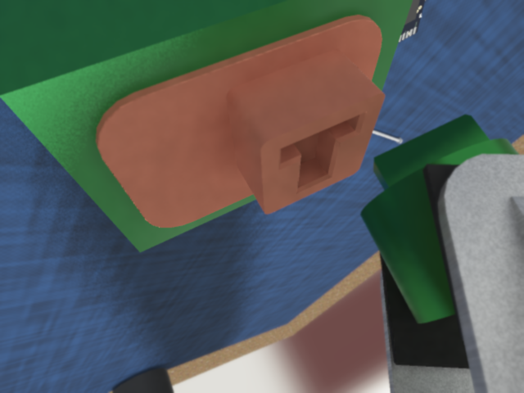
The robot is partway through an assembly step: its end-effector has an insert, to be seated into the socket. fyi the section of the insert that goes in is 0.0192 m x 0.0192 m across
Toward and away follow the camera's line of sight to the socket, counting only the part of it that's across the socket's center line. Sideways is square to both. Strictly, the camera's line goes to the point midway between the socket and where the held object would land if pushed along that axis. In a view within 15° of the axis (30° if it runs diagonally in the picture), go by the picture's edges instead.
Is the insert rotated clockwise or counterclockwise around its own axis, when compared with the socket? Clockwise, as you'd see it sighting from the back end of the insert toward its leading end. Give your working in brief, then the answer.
Across its leading end, its midline runs from (373, 174) to (454, 136)
Matched to the socket, that would run from (375, 168) to (449, 143)
So it's rolled about 18° counterclockwise
So: counterclockwise
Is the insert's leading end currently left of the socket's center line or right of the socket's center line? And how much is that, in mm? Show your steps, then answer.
Leading end at (412, 155), socket at (318, 160)
Gap along the axis ≈ 11.4 mm
Pushed straight in, it lands at (380, 120)
Its miss has a component of 72.7 px right
Scale that way ≈ 4.51 px/mm
Offset = 72.7 / 4.51 = 16.1 mm
So: right, 16.1 mm
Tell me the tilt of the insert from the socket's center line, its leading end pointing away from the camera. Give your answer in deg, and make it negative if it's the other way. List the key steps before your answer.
Leading end at (412, 155)
10 mm back along its center line: (438, 195)
If it were straight, that would be at (445, 190)
The difference has a component of 0.5 px away from the camera
At about 1.16 px/mm, that's 0.5 / 1.16 = 0.4 mm
Its back end leans asin(0.4 / 10) = 2° that way, so its leading end points towards the camera
So: -2
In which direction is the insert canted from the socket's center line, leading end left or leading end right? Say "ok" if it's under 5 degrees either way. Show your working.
Leading end at (412, 155)
10 mm back along its center line: (438, 195)
If it were straight, that would be at (445, 190)
The difference has a component of 8.5 px left
At about 5.33 px/mm, that's 8.5 / 5.33 = 1.6 mm
Its back end leans asin(1.6 / 10) = 9° that way, so its leading end points right
So: right
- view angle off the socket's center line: 62 degrees
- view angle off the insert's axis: 72 degrees
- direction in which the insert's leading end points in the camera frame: [-0.35, -0.85, 0.39]
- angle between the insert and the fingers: 24 degrees
